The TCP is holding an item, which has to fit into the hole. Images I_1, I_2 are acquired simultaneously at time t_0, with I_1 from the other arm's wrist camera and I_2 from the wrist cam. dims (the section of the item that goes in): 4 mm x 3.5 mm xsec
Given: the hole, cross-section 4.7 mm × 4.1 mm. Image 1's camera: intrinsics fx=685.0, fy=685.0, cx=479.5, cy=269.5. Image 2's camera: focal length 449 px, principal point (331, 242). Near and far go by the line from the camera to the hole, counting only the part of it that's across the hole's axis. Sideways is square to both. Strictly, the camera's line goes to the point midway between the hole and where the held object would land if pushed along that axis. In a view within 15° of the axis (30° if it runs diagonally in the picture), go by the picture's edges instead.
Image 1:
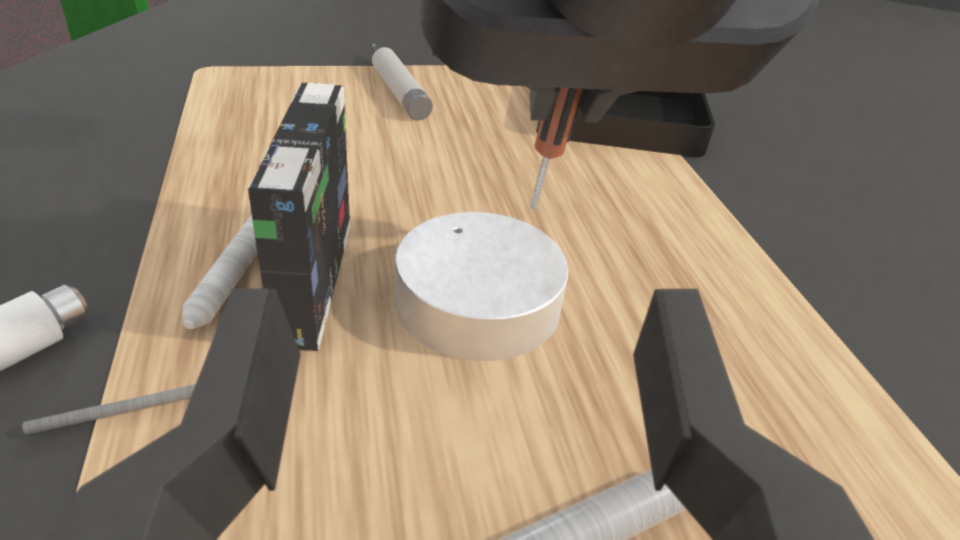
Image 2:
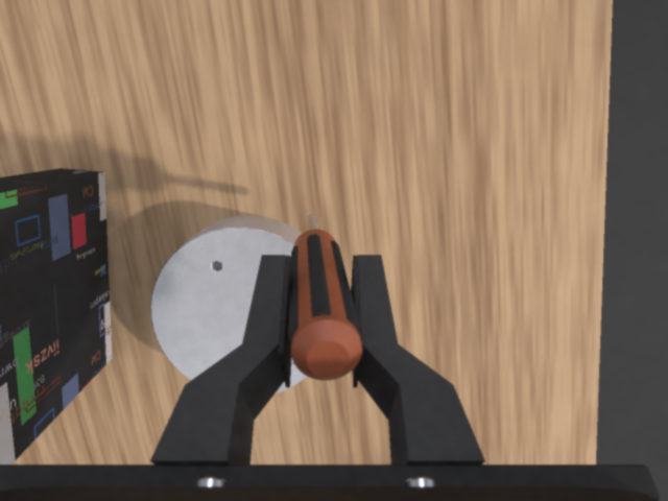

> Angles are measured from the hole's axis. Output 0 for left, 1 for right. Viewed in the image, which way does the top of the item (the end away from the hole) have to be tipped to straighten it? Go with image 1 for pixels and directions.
0

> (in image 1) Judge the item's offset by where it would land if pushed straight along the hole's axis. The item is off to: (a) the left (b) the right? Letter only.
b

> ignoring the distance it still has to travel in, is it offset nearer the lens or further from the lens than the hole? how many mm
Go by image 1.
further from the lens, 27 mm

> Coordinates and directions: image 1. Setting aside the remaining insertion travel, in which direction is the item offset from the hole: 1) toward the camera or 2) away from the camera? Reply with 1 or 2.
2

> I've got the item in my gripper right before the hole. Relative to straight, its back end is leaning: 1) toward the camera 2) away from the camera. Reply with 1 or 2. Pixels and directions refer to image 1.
1

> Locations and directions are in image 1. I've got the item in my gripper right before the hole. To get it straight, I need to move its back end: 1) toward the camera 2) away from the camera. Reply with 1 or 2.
2

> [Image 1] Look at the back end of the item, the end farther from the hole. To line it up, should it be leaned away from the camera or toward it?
Away
